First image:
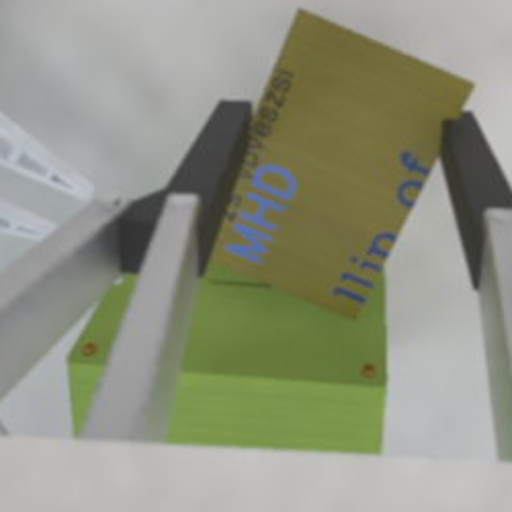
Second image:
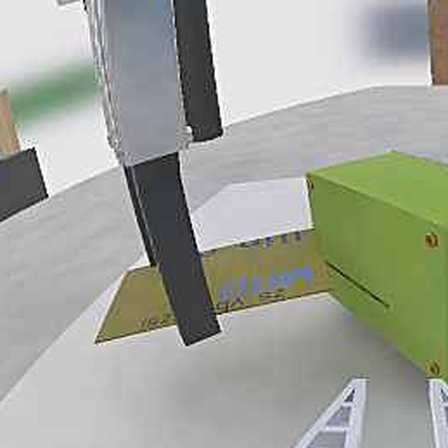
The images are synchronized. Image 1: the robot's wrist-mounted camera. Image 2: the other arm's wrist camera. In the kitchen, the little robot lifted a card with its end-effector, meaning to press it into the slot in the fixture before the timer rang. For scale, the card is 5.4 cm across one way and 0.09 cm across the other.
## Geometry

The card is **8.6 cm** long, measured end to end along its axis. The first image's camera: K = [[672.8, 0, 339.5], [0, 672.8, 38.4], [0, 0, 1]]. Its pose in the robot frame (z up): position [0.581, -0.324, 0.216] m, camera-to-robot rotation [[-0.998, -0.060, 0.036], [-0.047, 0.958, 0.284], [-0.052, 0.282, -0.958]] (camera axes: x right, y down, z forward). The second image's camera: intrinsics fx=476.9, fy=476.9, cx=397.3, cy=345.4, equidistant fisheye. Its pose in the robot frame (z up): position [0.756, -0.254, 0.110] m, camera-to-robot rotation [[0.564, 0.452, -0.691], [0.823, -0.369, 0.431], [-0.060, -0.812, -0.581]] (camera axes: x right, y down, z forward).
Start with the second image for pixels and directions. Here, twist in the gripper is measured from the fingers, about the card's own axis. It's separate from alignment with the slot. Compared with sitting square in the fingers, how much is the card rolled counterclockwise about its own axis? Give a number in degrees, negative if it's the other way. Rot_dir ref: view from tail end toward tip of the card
-3
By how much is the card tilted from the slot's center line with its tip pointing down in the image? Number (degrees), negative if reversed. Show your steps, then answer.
Tip at [323, 254]
50 mm back along its center line: [195, 282]
If it were straight, that would be at [197, 300]
The difference has a component of 19.8 px up in the image
At about 2.74 px/mm, that's 19.8 / 2.74 = 7.2 mm
Its tail end leans asin(7.2 / 50) = 8° that way, so its tip points down in the image
Answer: 8
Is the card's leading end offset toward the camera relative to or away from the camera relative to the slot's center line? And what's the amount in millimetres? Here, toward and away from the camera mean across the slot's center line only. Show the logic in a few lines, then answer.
The second image: tip at [323, 254], slot at [352, 281]
The first image: tip at [275, 287], slot at [288, 287]
Let g be the gap along the axis, d the offset away from the second image's camera, and s the offset downward in the second image
s ≈ -13.5 mm
In the second image it looks 6.9 mm out along the axis: 0.92 g + 0.4 d + 0.01 s = 6.9
In the first image it looks -4.1 mm across the axis (right is positive): 0.93 d - 0.37 s = -4.1
Solving: g = 11.9 mm, d = -9.8 mm
Answer: Toward, 9.8 mm
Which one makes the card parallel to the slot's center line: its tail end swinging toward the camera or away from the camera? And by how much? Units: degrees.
Toward, 18 degrees
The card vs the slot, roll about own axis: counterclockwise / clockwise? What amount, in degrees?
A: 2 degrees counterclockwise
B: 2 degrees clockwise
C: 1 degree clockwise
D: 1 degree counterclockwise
B
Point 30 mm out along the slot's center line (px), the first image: [291, 209]
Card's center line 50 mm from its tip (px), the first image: [337, 153]
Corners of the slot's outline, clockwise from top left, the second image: [323, 258], [388, 304], [388, 308], [323, 262]
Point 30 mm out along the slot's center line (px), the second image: [285, 306]
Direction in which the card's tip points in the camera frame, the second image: [0.97, -0.21, 0.16]
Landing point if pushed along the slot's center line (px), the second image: [350, 245]
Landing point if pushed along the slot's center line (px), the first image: [274, 319]
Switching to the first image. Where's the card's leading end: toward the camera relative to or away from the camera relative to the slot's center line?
Toward
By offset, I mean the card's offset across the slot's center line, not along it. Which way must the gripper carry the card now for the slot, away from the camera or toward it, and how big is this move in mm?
Away from the camera, 16.1 mm.
